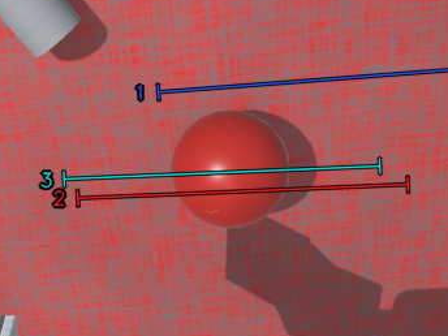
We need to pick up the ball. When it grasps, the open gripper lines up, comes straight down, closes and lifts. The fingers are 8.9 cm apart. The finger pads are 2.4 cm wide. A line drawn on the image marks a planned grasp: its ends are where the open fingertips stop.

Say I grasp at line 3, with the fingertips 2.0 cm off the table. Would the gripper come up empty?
No
